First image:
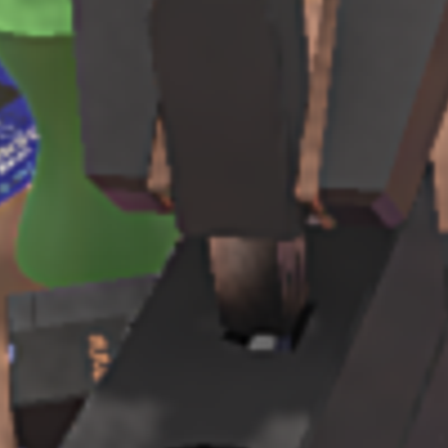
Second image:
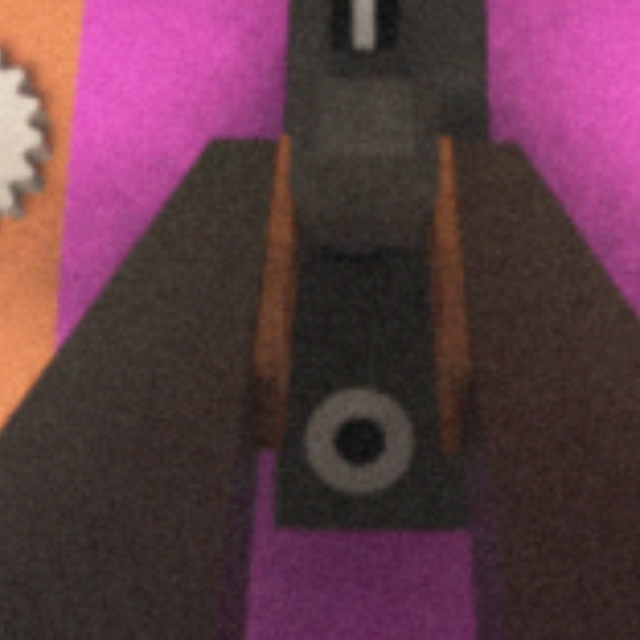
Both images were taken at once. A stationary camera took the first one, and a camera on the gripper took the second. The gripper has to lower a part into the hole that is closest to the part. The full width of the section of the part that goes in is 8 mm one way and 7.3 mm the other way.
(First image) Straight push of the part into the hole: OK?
Yes. It's lined up and straight, so slide it straight in.

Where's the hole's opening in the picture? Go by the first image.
(267, 324)

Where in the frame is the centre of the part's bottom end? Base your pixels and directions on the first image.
(263, 314)

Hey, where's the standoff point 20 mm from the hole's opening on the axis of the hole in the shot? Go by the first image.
(246, 152)

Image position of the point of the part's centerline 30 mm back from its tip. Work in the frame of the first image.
(231, 50)

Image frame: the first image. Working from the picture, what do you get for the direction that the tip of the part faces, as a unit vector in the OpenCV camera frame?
[0.10, 0.89, 0.44]

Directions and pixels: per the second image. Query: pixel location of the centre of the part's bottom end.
(364, 220)

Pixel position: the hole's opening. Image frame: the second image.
(361, 223)

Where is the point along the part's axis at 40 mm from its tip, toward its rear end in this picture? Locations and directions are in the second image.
(365, 121)

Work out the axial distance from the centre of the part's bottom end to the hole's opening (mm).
1 mm

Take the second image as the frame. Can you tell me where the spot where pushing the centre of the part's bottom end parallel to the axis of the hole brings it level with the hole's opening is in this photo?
(364, 222)

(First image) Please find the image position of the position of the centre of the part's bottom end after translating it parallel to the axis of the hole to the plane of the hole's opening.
(265, 324)
